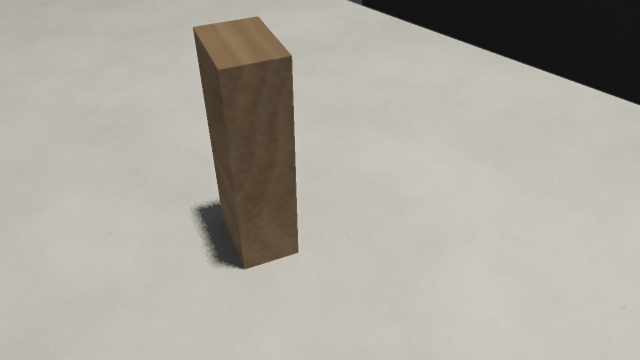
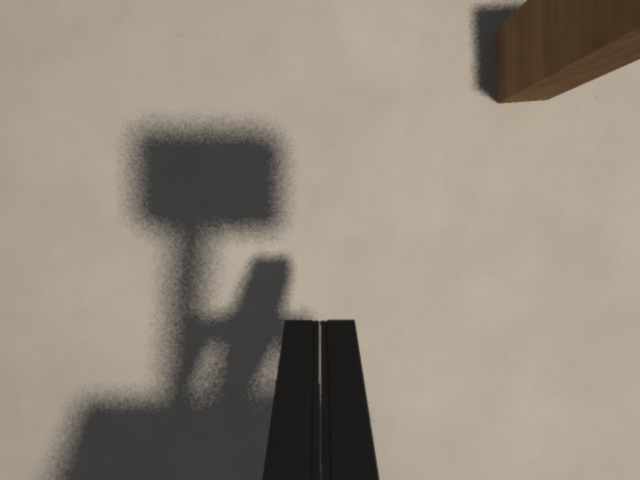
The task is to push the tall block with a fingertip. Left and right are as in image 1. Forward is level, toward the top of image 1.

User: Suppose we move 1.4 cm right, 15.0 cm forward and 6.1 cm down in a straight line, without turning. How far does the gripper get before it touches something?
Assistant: About 15.0 cm
